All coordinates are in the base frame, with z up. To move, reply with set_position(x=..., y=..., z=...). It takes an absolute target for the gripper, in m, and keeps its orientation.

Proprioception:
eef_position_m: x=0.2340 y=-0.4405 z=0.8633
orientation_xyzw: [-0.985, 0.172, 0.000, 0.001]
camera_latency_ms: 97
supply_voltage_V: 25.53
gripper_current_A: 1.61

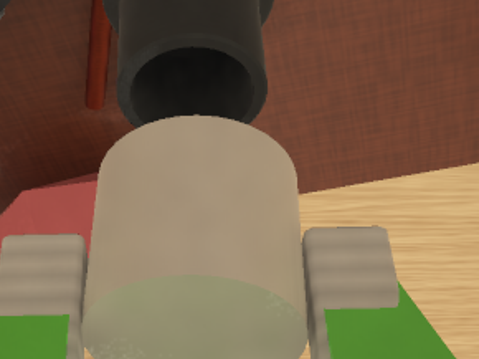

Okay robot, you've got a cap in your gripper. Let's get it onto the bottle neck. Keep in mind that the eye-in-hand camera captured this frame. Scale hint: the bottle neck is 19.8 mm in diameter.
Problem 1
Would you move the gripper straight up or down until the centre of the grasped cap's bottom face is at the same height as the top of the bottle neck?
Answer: set_position(x=0.2340, y=-0.4405, z=0.8487)
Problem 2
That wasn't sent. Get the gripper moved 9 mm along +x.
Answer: set_position(x=0.2430, y=-0.4405, z=0.8633)
